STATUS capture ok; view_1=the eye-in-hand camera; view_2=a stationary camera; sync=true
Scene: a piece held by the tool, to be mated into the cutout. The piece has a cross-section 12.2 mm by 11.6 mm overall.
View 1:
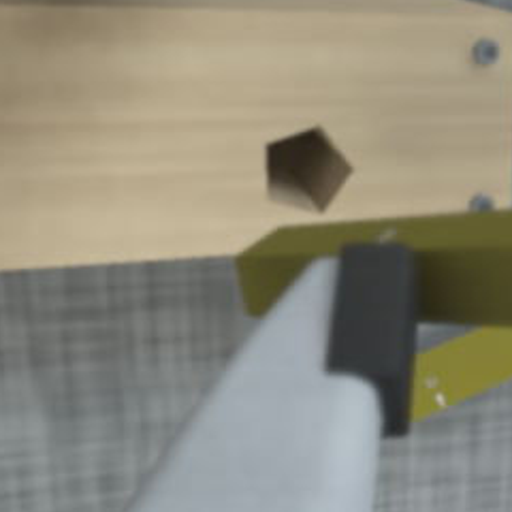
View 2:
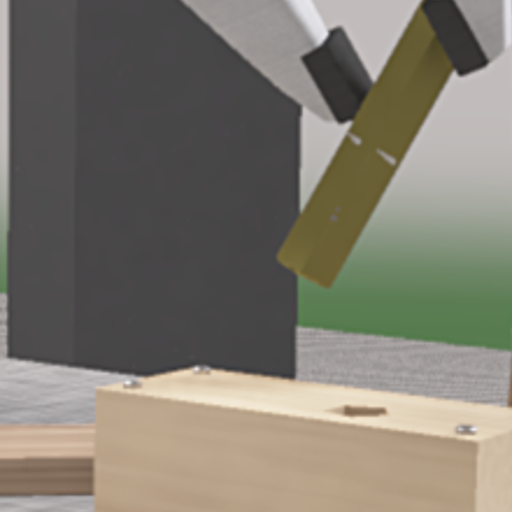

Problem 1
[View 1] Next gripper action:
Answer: Tilt the piece's back end 24 deg left and 14 deg down in the image, pivoting on its leading end. Roll it 6 deg clockwise, as seen from its back end. Move the piece 1.0 cm right and 0.6 cm up in the image. Then slide it straight in.
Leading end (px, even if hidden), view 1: (274, 276)
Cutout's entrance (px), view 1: (306, 171)
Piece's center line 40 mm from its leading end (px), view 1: (487, 274)
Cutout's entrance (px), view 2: (358, 411)
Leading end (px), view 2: (303, 274)
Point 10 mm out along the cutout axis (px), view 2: (359, 361)
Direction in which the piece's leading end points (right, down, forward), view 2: [-0.49, 0.86, 0.10]
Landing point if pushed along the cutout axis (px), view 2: (300, 410)
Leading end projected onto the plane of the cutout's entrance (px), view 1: (244, 219)
